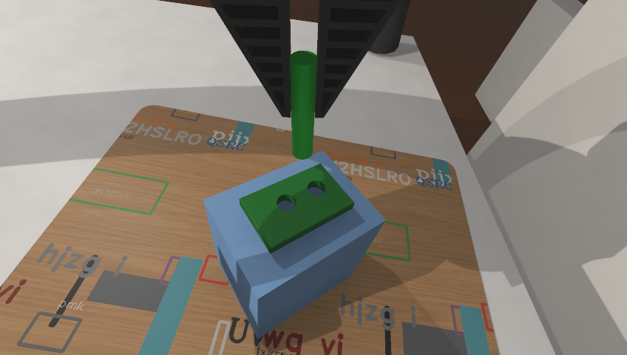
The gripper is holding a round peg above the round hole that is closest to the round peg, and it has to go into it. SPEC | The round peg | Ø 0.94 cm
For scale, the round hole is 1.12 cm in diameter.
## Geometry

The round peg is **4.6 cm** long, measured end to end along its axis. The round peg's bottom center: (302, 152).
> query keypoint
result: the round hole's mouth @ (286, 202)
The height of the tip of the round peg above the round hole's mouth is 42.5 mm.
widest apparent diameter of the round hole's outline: 20 px
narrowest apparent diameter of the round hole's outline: 16 px
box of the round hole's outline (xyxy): [276, 194, 296, 210]
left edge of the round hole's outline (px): (276, 201)
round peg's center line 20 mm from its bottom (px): (302, 117)
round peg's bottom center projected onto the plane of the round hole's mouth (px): (293, 204)
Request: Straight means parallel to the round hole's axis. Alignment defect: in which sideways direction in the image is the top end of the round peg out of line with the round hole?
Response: Left
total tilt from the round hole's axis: 6°
